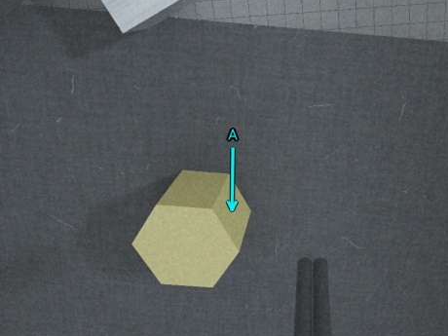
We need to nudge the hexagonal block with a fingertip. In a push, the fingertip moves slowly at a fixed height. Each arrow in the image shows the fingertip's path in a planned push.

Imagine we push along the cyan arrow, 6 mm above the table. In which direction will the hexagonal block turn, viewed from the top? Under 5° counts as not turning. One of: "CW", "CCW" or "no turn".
CW
